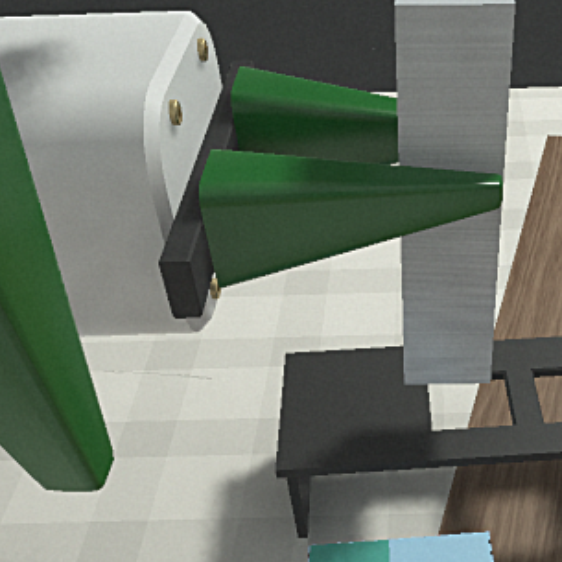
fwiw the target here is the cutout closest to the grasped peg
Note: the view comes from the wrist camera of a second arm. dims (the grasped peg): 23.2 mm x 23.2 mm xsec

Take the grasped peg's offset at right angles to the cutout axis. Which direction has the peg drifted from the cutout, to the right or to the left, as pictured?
It has drifted to the left.
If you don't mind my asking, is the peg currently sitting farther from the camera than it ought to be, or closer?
closer
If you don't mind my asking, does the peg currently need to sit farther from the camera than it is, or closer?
farther
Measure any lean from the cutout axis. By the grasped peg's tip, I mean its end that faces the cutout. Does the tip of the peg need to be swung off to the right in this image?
Yes.
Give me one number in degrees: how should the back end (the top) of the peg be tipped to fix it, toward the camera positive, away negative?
-2.6°
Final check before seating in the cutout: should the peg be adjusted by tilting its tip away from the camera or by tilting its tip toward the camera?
It should be adjusted by tilting its tip 2.6° toward the camera.
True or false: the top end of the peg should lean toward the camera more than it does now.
False
